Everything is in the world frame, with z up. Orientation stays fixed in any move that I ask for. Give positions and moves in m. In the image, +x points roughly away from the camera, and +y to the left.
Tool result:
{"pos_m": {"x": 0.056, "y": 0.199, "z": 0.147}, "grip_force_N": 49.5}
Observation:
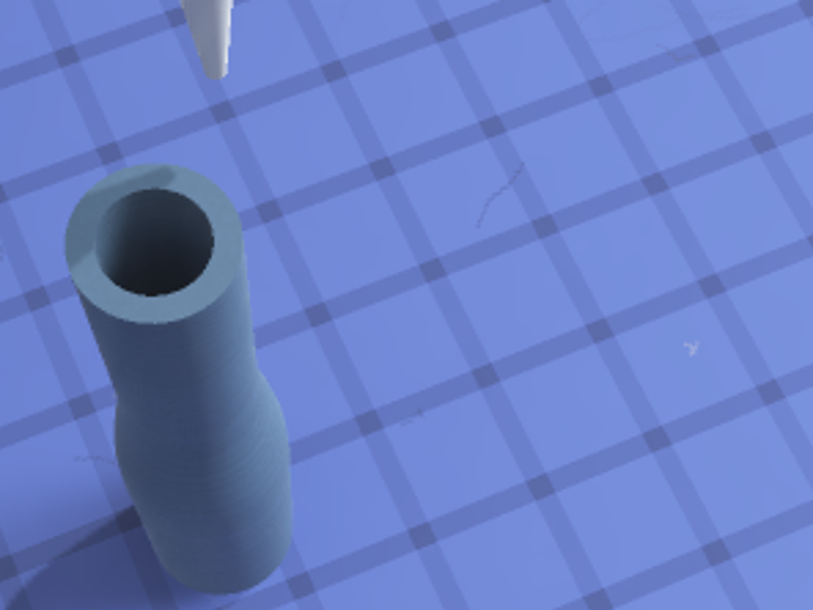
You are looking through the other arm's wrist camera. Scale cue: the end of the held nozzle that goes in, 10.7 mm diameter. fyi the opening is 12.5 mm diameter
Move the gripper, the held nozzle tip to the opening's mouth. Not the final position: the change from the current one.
{"x": -0.012, "y": 0.008, "z": -0.010}
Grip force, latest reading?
49.5 N
